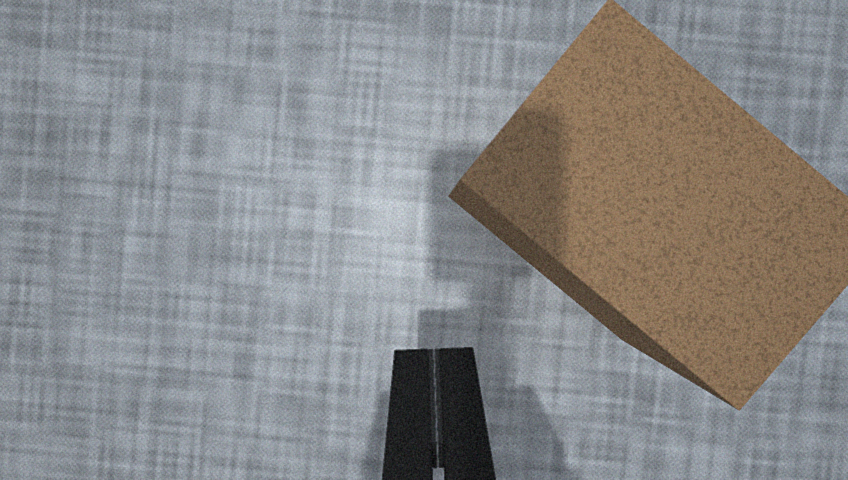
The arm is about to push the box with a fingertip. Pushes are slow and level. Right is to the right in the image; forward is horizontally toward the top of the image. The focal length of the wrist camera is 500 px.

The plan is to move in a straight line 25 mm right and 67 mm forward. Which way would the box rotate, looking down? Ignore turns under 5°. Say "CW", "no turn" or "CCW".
CW

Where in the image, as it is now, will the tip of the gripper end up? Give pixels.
(542, 81)

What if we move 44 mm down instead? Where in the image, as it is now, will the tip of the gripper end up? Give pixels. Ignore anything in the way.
(432, 326)

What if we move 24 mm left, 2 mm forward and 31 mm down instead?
(354, 328)

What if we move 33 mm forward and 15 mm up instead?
(435, 227)

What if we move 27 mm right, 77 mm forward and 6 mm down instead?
(544, 47)

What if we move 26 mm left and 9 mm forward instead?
(325, 329)

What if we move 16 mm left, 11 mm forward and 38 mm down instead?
(383, 296)
